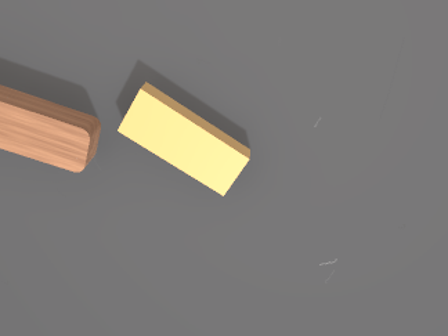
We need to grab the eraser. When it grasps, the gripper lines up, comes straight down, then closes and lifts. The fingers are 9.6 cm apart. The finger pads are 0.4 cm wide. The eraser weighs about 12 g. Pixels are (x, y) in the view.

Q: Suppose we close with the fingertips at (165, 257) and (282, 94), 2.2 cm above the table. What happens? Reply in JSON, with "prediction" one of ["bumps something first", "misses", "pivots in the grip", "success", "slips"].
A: {"prediction": "misses"}
